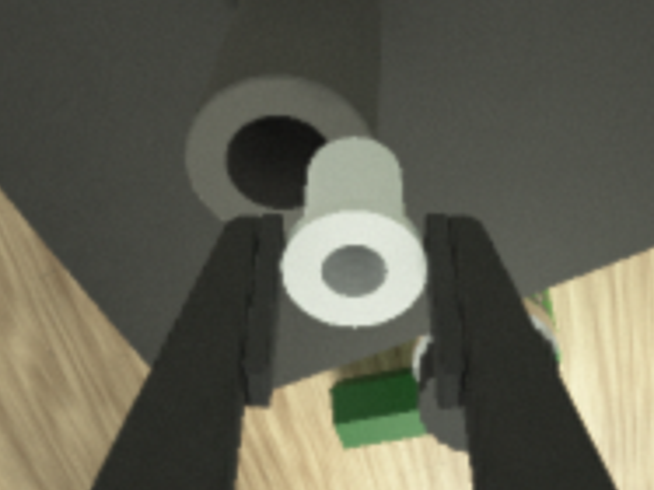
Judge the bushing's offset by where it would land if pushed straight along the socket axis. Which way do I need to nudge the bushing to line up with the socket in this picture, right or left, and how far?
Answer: Left, 8.6 mm
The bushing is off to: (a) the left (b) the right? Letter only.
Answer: b
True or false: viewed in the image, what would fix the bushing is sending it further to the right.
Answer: False
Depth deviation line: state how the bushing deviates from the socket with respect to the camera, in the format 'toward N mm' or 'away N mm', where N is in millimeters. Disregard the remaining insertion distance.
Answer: toward 3.5 mm
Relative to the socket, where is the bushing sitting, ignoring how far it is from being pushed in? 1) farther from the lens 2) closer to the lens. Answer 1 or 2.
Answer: 2
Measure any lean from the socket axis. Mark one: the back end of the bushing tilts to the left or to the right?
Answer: right
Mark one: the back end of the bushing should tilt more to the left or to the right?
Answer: left
